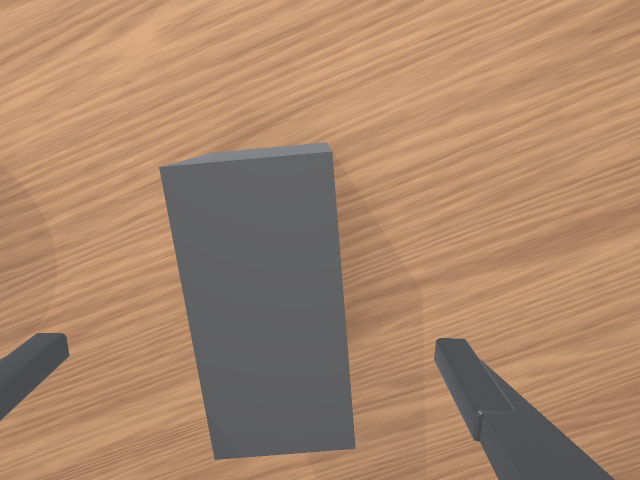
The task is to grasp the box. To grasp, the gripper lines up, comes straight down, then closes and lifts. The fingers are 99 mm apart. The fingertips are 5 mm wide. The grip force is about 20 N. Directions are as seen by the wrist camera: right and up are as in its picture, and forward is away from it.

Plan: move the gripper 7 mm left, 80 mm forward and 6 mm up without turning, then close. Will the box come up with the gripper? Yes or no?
Yes
